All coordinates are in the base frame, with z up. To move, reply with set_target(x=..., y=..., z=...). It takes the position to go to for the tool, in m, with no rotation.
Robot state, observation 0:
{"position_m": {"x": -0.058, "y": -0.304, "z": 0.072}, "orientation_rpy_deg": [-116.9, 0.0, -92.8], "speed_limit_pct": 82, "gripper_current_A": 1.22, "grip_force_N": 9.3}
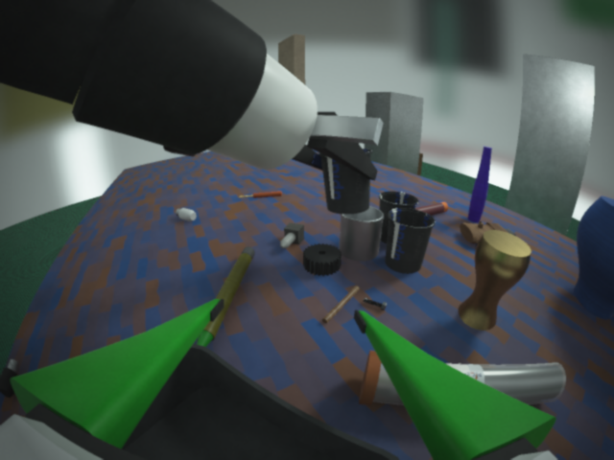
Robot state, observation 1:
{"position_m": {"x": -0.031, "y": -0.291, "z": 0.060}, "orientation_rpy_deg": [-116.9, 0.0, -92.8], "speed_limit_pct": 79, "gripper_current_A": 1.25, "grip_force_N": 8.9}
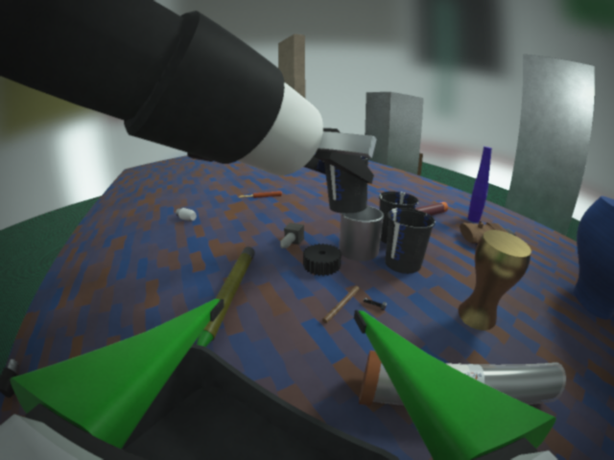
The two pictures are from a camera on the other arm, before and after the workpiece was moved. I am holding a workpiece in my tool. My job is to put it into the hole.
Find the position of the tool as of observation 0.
{"x": -0.058, "y": -0.304, "z": 0.072}
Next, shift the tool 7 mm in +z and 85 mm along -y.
set_target(x=-0.031, y=-0.376, z=0.067)
